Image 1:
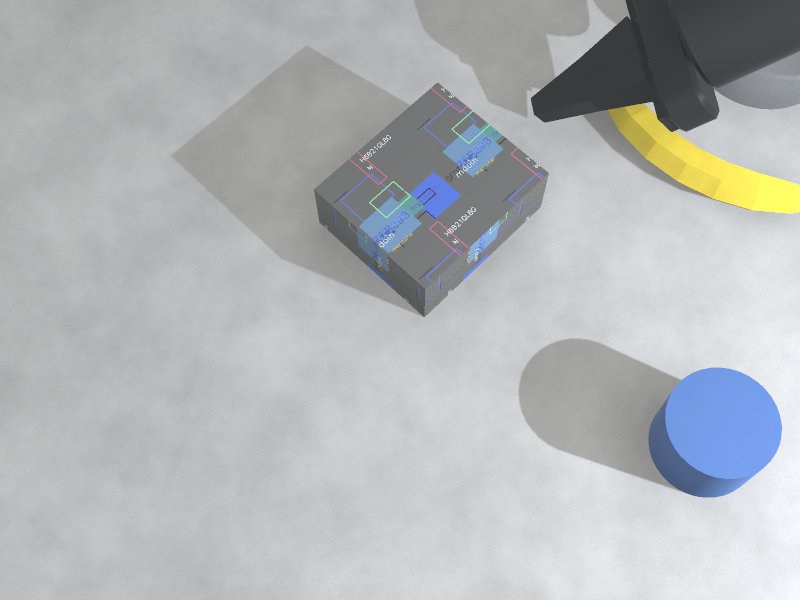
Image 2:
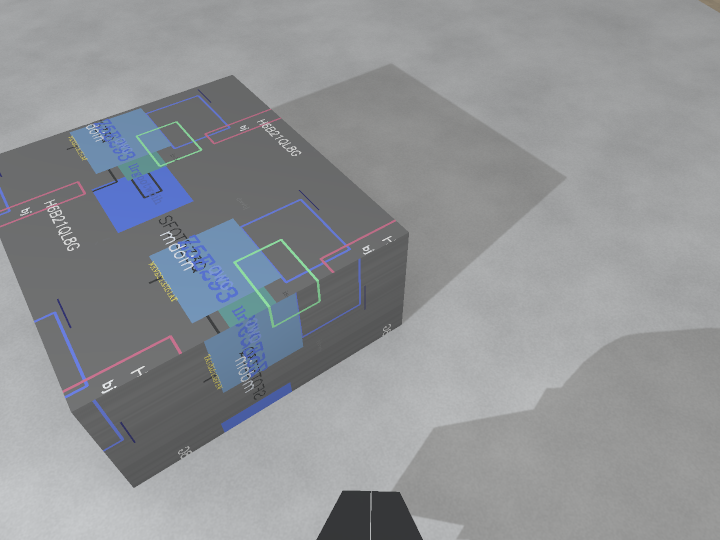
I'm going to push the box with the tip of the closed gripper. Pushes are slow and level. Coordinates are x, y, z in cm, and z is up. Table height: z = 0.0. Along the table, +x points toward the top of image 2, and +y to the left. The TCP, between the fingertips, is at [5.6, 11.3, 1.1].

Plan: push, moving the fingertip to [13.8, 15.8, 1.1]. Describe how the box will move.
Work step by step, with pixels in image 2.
The push goes from [370, 511] to [238, 268].
In image 2, it goes mostly up.
The center of mass is at [191, 246]. Projected to the push's height, it's at [198, 268].
The push's line passes right of the center of mass.
Pushing up, right of the center of mass, turns it counterclockwise.
Answer: It slides, and turns counterclockwise by about 10° (seen from above).
